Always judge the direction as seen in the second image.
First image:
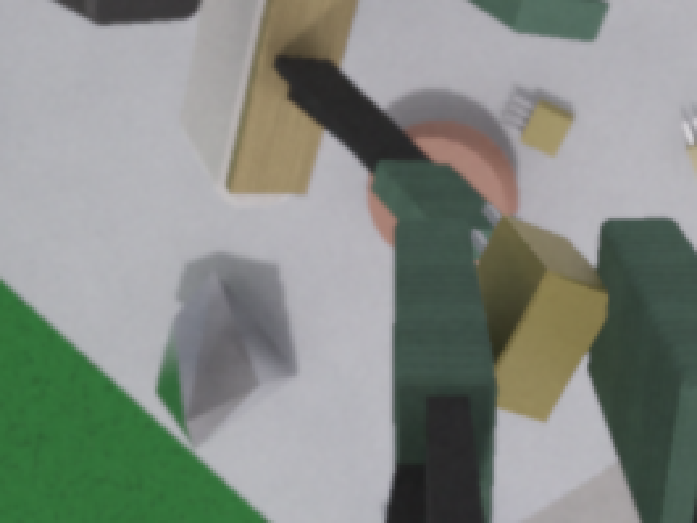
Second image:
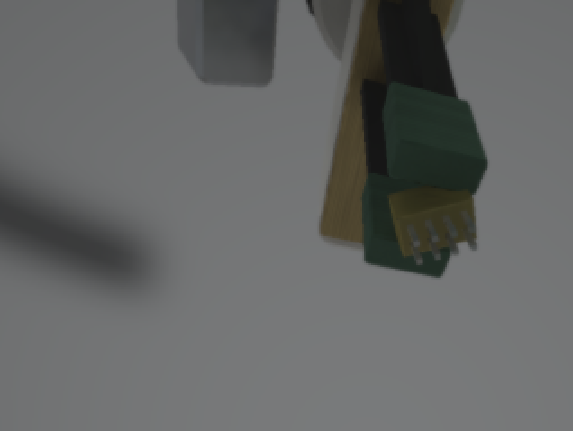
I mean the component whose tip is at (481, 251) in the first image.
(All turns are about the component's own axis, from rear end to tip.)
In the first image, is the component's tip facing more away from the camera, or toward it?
Away
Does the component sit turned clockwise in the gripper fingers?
No
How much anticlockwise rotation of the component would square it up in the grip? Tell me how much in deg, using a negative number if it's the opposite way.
-25
